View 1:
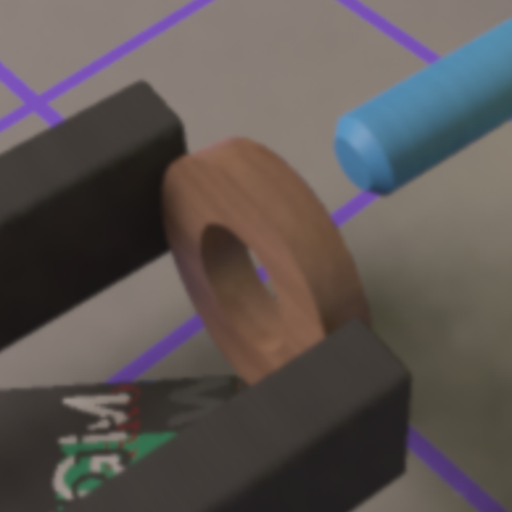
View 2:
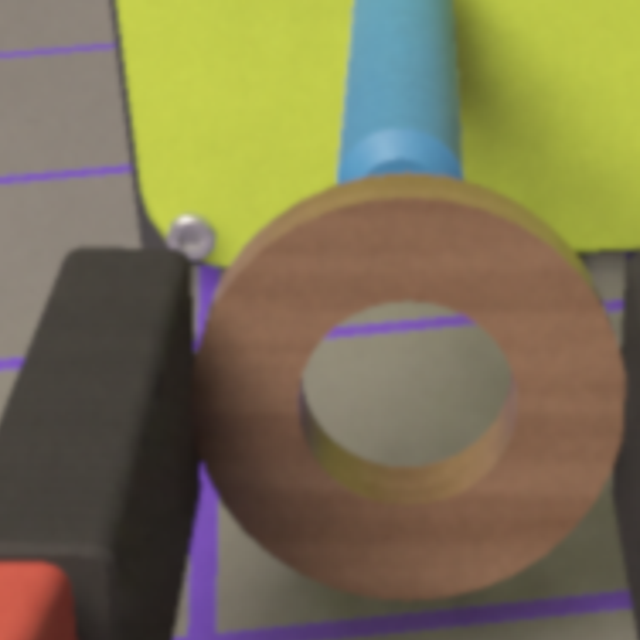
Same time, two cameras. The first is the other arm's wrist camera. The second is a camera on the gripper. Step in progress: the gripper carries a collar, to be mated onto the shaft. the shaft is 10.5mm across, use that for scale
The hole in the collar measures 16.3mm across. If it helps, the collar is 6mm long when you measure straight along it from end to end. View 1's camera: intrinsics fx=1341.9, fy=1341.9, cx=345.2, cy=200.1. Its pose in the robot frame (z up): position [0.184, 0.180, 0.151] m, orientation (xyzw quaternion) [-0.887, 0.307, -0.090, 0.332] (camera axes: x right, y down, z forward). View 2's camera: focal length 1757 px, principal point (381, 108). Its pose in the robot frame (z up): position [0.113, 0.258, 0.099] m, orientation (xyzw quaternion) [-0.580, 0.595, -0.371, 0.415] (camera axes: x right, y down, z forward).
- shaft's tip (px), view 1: (351, 164)
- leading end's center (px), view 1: (285, 263)
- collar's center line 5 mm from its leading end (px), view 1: (250, 282)
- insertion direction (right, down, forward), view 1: [0.80, -0.48, 0.36]
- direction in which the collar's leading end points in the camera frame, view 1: [0.78, -0.41, 0.48]
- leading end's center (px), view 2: (406, 370)
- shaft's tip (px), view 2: (399, 197)
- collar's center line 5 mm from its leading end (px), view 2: (407, 397)
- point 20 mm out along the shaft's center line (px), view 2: (397, 319)
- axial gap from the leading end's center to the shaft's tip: 1.02 cm
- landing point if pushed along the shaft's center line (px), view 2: (406, 306)
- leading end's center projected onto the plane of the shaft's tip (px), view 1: (355, 220)

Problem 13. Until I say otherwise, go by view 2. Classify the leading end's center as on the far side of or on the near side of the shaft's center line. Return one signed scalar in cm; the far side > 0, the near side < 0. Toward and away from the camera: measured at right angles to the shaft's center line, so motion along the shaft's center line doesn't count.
+1.00

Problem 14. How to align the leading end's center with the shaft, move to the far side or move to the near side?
near side

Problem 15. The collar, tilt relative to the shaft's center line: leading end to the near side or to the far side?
far side

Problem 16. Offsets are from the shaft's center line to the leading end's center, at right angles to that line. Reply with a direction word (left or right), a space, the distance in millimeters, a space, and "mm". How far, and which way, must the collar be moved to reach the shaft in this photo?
left 0.7 mm

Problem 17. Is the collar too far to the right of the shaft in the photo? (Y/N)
Y

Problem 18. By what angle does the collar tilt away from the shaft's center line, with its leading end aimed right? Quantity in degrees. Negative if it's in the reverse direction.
-1

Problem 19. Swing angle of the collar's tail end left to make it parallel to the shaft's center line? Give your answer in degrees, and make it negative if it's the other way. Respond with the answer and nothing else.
+1
